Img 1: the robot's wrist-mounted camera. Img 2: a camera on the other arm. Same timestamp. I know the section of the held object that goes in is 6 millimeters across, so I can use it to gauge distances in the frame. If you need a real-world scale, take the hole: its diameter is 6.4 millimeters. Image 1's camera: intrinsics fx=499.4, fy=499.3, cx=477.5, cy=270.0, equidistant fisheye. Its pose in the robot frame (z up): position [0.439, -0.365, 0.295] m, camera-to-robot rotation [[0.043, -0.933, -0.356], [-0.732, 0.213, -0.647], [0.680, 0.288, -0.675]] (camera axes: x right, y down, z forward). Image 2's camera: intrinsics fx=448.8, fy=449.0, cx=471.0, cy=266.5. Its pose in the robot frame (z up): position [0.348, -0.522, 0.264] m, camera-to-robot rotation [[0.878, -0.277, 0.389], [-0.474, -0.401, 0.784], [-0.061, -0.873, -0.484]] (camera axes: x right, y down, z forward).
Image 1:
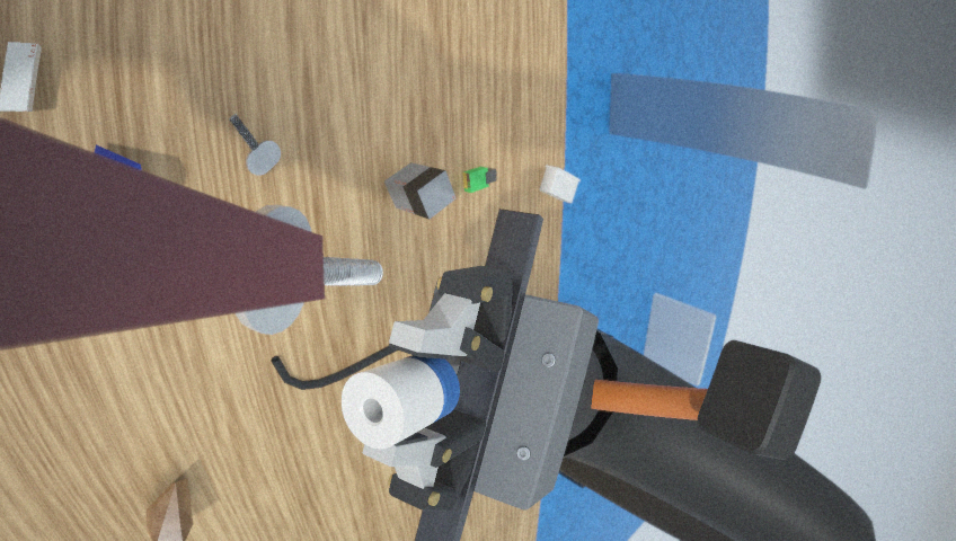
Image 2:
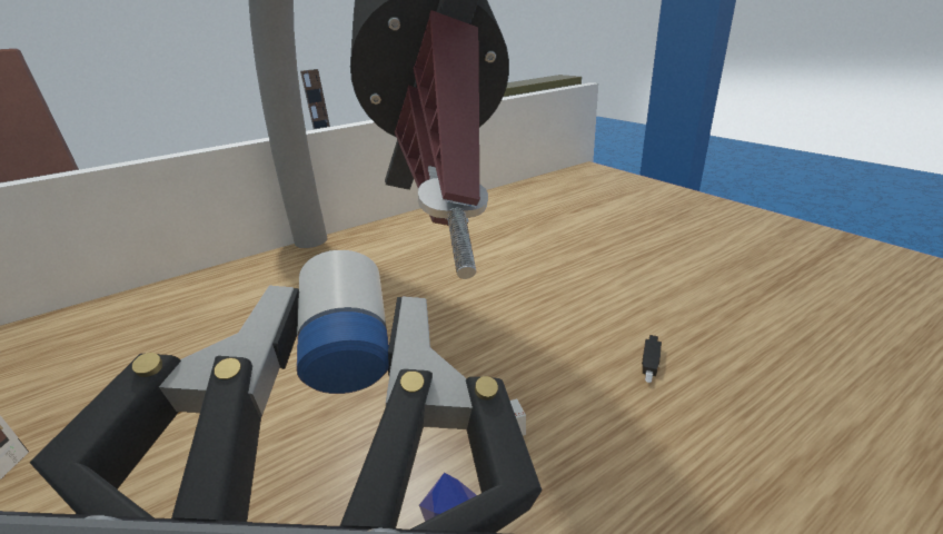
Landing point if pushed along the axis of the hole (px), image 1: [374, 272]
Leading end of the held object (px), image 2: [466, 273]

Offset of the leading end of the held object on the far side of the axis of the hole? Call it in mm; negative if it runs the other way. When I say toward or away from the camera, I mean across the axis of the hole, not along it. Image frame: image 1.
-12.9

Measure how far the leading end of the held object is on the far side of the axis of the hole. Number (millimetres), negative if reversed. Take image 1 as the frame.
-12.9

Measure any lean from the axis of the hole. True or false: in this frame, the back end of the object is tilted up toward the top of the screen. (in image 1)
True

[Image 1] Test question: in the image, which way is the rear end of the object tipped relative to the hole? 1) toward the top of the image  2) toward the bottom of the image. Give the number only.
1
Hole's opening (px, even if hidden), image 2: [340, 278]
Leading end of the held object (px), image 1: [373, 272]

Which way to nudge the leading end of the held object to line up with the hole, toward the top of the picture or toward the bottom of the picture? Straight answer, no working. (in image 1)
Down

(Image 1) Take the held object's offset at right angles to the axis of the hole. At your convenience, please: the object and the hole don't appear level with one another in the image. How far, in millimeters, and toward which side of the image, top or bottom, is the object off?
Toward the top, 32.1 mm
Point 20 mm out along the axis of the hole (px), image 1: [314, 435]
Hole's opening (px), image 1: [371, 411]
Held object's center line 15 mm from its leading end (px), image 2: [459, 235]
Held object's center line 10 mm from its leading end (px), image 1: [347, 271]
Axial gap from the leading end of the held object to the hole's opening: 0.4 mm

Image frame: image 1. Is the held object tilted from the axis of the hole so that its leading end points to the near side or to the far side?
Far side

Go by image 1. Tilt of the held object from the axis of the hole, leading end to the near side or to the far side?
Far side
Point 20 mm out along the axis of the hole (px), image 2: [337, 228]
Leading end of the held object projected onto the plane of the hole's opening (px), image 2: [466, 274]

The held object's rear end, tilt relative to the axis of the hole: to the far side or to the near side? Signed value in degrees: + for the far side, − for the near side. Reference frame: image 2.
-3
